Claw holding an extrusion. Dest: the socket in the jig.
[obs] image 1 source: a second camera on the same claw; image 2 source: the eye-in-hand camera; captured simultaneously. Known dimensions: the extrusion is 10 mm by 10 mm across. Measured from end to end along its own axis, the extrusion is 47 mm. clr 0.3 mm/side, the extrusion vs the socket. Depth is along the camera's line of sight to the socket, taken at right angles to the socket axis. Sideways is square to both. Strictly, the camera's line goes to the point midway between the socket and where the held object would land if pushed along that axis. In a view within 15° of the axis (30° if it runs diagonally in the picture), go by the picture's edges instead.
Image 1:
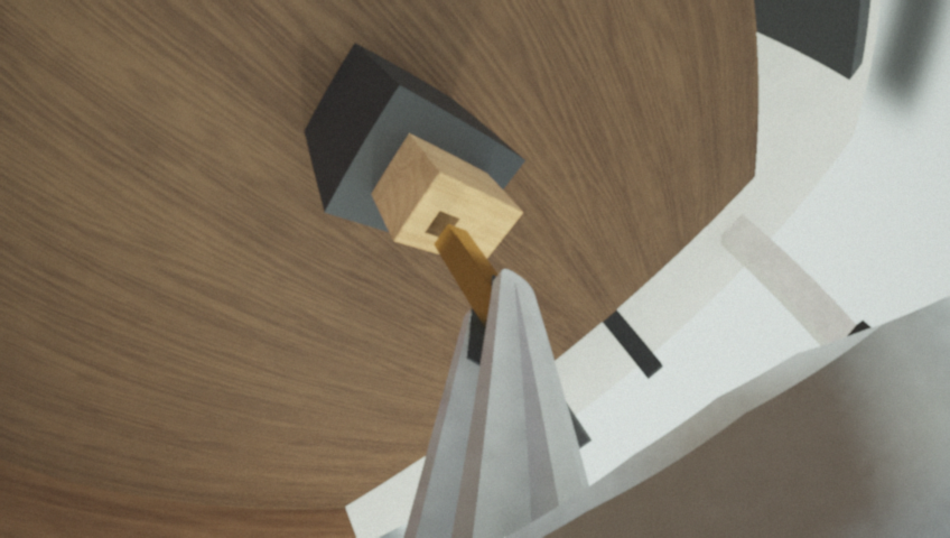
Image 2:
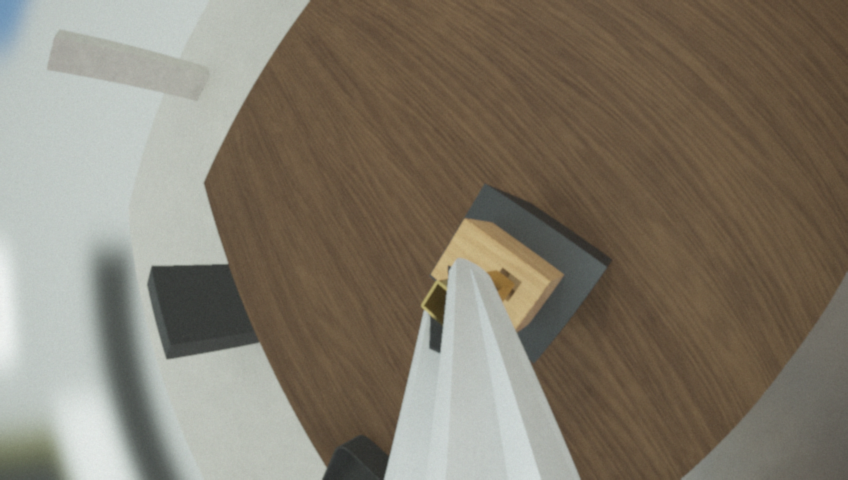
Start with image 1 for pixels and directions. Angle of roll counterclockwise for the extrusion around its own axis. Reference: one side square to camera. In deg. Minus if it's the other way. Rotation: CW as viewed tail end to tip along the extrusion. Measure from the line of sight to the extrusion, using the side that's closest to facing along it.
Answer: 28
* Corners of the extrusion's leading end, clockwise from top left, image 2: [496, 269], [515, 284], [501, 303], [483, 288]
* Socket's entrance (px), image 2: [505, 284]
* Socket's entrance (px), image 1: [442, 225]
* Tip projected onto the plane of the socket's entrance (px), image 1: [442, 225]
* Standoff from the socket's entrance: 7.9 mm
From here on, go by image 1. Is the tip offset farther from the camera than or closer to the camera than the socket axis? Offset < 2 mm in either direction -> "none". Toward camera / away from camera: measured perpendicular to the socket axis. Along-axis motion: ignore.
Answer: none
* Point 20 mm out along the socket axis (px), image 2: [487, 290]
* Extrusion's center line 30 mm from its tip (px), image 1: [488, 294]
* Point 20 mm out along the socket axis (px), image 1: [464, 258]
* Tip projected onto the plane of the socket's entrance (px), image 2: [505, 284]
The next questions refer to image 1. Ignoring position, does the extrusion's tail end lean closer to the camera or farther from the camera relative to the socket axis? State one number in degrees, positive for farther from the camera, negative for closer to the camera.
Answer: 0
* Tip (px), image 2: [498, 286]
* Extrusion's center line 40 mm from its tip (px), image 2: [453, 300]
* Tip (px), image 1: [450, 237]
